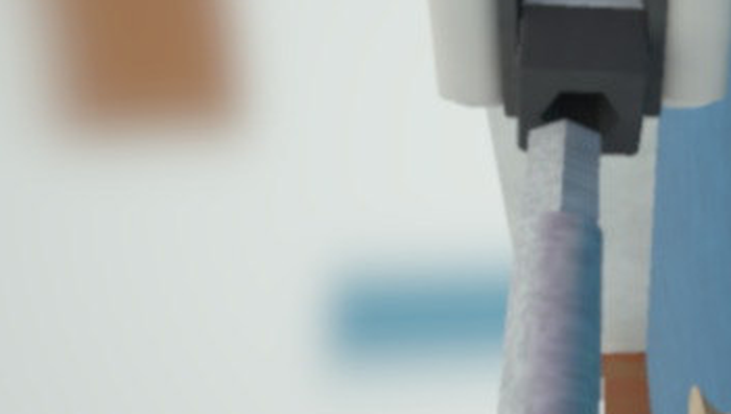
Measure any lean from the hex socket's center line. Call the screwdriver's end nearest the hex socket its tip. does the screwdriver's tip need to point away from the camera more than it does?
yes
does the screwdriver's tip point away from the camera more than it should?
no
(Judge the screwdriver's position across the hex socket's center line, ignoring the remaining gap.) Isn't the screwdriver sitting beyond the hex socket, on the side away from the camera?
Yes
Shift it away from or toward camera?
Toward
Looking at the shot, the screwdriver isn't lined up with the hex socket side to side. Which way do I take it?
Right
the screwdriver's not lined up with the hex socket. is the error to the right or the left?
to the left
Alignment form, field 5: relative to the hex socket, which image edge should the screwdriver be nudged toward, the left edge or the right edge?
Right edge
